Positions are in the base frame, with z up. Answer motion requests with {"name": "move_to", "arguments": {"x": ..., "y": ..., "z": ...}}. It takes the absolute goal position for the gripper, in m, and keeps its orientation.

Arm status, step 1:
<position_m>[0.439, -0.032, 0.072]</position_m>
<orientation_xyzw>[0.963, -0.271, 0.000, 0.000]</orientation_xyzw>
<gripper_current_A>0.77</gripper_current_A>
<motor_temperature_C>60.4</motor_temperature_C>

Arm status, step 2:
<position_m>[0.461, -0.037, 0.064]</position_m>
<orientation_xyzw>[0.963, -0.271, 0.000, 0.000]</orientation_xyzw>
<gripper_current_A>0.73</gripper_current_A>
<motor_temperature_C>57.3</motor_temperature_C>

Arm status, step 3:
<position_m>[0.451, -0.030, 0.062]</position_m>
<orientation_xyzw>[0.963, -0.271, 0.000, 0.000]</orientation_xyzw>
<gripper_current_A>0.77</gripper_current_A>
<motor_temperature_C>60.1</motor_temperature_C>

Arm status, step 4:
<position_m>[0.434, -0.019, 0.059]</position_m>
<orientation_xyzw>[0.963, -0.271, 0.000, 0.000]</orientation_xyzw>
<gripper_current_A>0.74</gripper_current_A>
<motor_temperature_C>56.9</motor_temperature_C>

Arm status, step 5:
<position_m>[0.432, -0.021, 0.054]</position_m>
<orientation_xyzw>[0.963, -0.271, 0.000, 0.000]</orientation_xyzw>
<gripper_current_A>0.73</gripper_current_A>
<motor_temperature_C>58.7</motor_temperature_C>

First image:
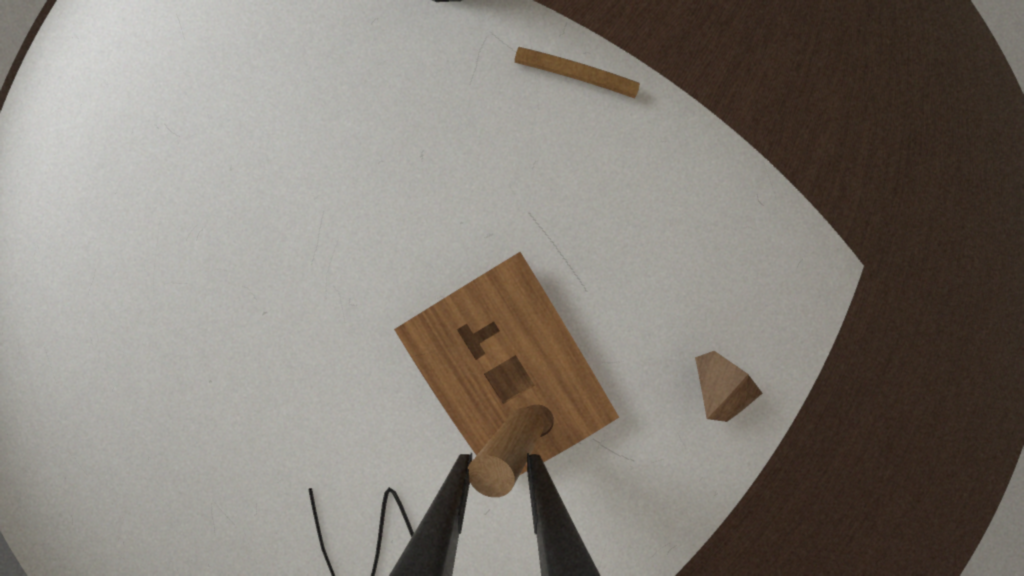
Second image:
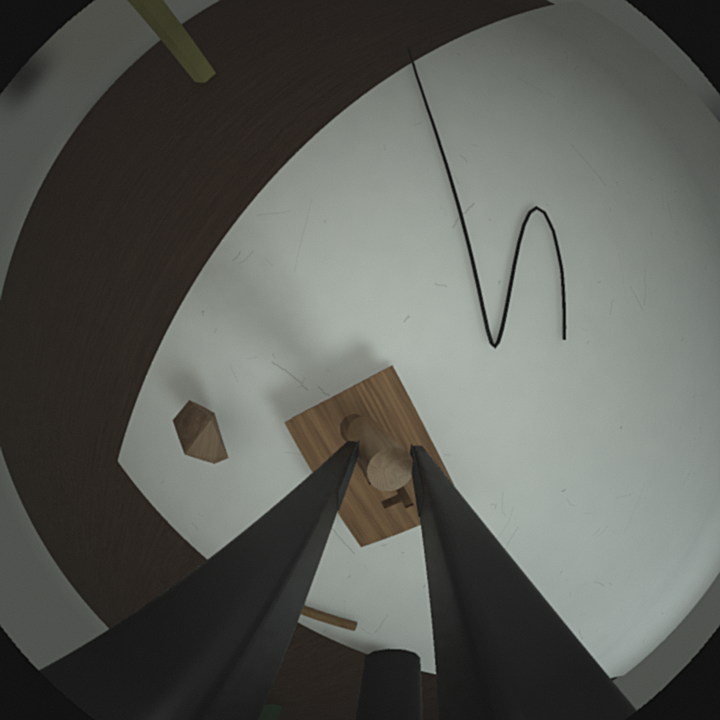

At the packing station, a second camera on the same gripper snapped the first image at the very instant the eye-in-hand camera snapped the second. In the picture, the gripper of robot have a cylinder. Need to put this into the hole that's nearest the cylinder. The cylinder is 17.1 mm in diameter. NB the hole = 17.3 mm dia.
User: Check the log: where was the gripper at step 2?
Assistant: [0.461, -0.037, 0.064]
